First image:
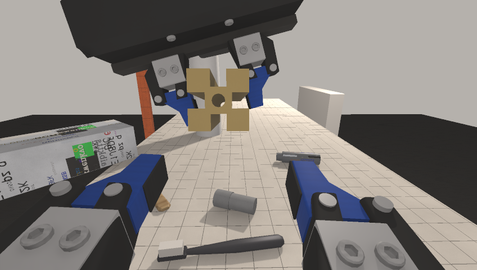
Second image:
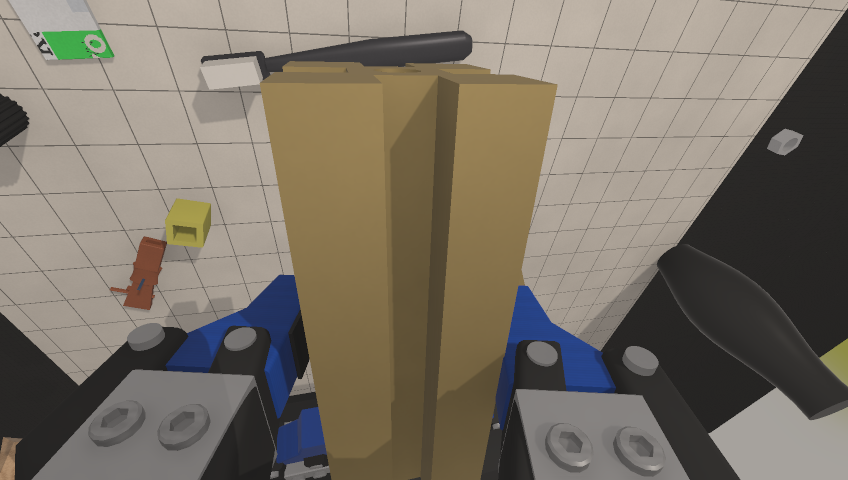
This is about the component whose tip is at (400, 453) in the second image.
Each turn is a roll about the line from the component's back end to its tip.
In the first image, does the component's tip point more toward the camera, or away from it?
toward
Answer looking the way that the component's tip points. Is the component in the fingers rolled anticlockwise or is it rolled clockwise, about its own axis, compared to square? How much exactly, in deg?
15° anticlockwise
